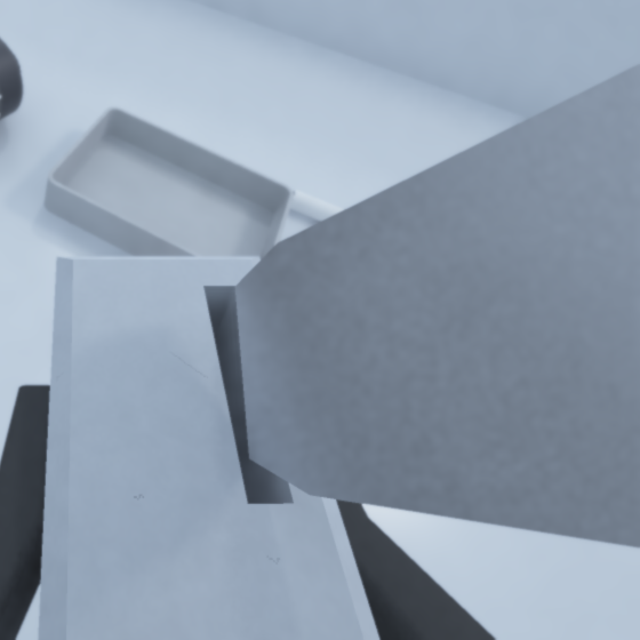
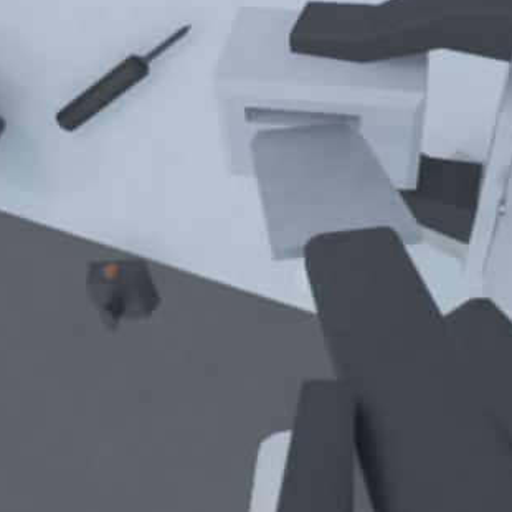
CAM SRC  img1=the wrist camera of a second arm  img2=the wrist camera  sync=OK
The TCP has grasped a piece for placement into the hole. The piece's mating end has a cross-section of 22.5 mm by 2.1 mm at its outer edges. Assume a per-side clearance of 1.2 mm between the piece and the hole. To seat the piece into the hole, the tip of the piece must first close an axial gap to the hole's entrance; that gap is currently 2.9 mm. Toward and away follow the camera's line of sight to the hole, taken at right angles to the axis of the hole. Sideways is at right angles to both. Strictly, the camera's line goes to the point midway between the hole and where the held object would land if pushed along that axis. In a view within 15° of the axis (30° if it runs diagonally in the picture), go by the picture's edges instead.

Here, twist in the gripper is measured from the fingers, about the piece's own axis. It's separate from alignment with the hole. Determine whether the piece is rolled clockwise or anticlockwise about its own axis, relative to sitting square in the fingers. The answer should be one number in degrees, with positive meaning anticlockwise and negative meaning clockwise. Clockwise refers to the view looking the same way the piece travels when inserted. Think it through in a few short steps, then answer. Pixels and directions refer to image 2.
Across its tip, its midline runs from (258, 132) to (342, 125)
Square in the fingers, that would run from (258, 131) to (342, 126)
So it's rolled about 2° anticlockwise
Answer: +2
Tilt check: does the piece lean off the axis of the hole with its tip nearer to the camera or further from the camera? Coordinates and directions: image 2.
further
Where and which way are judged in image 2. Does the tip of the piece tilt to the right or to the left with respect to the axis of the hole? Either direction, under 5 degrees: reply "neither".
left
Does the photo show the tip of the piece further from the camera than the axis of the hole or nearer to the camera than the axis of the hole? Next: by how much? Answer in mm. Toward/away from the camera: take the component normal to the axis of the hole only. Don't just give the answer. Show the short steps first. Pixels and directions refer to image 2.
Image 2: tip at (300, 128), hole at (302, 118)
Image 1: tip at (245, 366), hole at (241, 377)
Let g be the gap along the axis, d the offset away from image 2's camera, and s the offset to the right in image 2
s ≈ 0.1 mm
In image 2 it looks 2.1 mm out along the axis: 0.67 g + 0.75 d = 2.1
In image 1 it looks 1.2 mm out along the axis: 0.49 g - 0.41 d - 0.77 s = 1.2
Solving: g = 2.8 mm, d = 0.3 mm
Answer: 0.3 mm further
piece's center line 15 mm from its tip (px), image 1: (366, 344)
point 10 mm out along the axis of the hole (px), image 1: (268, 334)
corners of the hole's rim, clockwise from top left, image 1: (203, 285), (237, 285), (293, 503), (247, 503)
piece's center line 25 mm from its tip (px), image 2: (321, 179)
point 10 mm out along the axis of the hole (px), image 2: (295, 151)
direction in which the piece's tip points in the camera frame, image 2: [-0.23, -0.41, 0.88]
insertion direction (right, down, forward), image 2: [0.08, -0.71, 0.70]
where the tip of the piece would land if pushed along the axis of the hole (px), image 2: (302, 119)
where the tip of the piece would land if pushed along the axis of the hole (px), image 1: (238, 377)
